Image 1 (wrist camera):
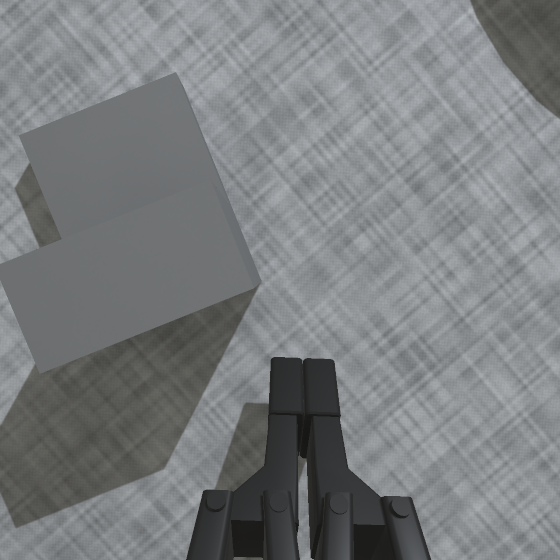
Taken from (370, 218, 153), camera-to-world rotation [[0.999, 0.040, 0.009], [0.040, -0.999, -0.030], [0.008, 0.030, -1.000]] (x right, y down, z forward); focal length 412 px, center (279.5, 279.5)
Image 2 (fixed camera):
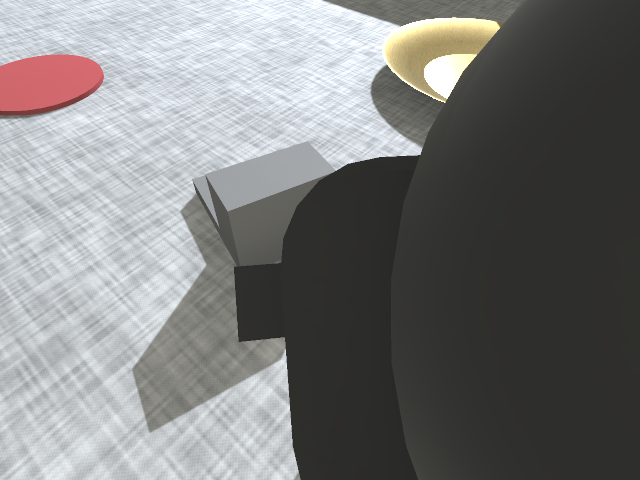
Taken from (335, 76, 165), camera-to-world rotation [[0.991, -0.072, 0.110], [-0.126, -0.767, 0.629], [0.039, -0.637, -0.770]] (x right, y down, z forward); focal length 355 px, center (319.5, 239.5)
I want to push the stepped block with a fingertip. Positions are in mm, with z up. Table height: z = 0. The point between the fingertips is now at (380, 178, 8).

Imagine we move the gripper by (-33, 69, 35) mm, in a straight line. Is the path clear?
No
